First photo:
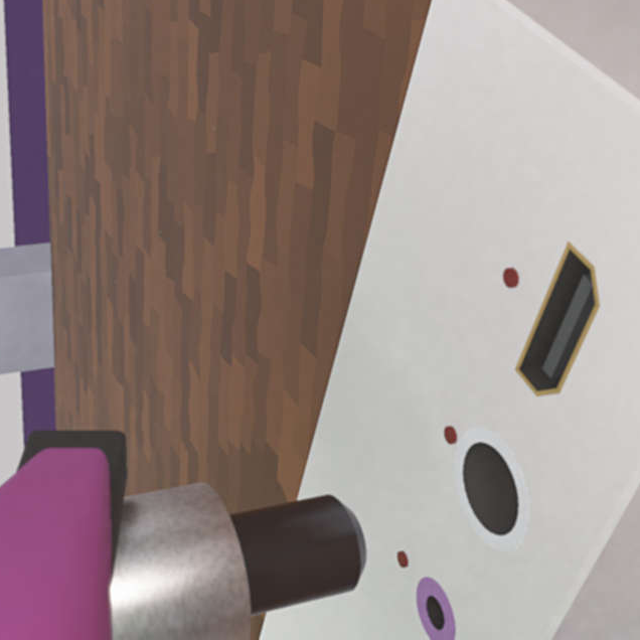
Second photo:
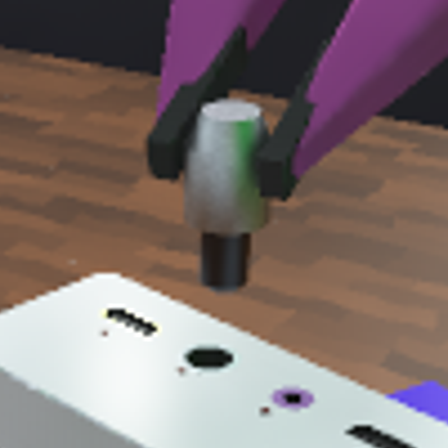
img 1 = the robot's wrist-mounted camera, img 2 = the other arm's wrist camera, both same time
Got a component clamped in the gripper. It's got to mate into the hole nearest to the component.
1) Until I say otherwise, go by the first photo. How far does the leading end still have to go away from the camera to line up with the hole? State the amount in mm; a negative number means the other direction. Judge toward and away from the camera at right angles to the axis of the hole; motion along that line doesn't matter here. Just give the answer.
-1.3
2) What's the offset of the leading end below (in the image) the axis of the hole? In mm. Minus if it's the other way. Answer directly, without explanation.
1.9
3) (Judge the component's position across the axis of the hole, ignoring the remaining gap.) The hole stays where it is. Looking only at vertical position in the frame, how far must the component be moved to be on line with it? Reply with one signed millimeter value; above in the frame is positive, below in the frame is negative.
+1.9 mm
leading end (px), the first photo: [350, 539]
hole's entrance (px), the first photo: [489, 488]
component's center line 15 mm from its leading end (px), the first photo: [206, 572]
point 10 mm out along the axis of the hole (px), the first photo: [404, 507]
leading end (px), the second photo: [223, 285]
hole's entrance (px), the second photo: [208, 358]
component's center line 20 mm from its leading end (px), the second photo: [228, 186]
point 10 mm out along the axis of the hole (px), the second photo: [210, 312]
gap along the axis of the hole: 16.0 mm
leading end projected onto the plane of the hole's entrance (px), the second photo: [219, 360]
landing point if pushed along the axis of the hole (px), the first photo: [488, 508]
